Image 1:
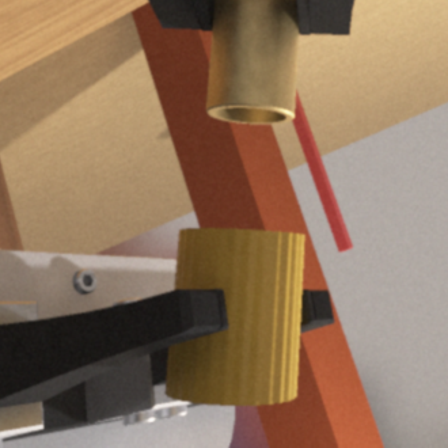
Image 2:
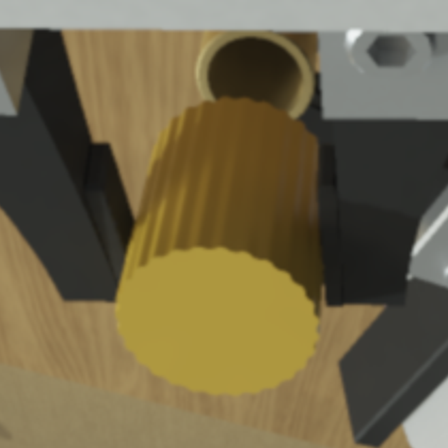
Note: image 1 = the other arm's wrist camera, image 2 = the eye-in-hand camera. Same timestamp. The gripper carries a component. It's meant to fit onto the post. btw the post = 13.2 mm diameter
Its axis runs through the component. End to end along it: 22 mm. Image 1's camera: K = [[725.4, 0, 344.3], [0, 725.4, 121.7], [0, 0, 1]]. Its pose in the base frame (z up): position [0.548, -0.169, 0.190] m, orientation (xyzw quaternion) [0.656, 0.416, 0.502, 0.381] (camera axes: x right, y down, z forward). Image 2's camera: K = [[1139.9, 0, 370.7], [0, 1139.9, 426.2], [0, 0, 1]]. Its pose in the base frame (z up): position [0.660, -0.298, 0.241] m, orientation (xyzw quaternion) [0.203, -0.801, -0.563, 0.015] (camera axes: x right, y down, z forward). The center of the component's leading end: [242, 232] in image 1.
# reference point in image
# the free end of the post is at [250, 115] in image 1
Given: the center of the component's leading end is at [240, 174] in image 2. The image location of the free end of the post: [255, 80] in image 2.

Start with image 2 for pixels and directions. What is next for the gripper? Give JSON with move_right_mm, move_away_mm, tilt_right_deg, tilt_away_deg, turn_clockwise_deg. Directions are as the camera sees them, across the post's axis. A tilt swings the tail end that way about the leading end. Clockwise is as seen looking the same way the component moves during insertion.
{"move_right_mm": 0.0, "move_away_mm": 0.0, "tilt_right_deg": 0, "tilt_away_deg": 0, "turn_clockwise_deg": 0}
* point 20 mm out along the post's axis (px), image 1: [241, 251]
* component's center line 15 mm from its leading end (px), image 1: [235, 340]
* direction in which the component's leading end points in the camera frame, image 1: [0.04, -0.98, 0.21]
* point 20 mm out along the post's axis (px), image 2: [238, 190]
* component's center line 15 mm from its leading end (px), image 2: [225, 272]
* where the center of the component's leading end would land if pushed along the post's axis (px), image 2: [255, 80]
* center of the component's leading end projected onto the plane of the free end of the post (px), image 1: [250, 115]
